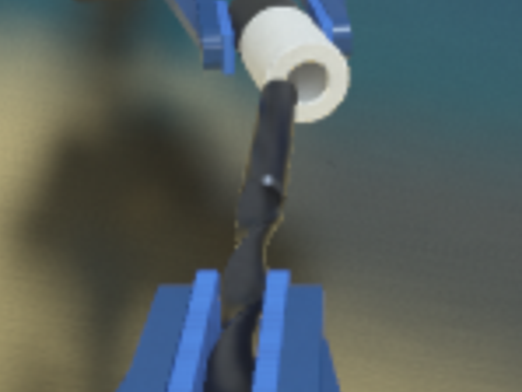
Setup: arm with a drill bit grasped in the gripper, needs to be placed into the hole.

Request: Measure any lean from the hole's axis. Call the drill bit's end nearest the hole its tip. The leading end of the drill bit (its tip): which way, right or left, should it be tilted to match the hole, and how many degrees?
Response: Left, 18°
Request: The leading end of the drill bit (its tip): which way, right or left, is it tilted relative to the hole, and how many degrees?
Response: Right, 18°
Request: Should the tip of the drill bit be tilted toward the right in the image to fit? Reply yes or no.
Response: no
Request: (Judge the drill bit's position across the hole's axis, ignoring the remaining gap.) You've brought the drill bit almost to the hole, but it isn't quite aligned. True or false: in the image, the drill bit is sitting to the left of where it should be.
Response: True
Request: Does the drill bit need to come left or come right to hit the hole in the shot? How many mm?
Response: Right, 7 mm
